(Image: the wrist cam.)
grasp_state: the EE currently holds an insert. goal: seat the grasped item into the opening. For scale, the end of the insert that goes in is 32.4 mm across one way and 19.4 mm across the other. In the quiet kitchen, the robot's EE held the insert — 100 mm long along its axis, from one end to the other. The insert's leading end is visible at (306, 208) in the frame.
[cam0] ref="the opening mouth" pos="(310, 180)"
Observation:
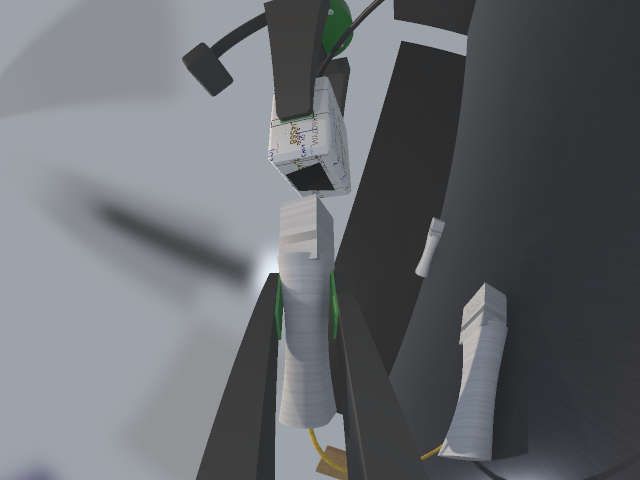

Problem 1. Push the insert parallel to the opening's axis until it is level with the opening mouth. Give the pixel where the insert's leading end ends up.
(306, 178)
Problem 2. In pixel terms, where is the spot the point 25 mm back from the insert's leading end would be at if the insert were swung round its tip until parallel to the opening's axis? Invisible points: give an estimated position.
(307, 258)
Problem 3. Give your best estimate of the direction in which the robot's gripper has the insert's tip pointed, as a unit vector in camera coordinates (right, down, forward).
[-0.02, -0.97, 0.26]
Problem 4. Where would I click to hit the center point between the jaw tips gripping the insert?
(306, 284)
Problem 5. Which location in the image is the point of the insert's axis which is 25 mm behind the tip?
(306, 258)
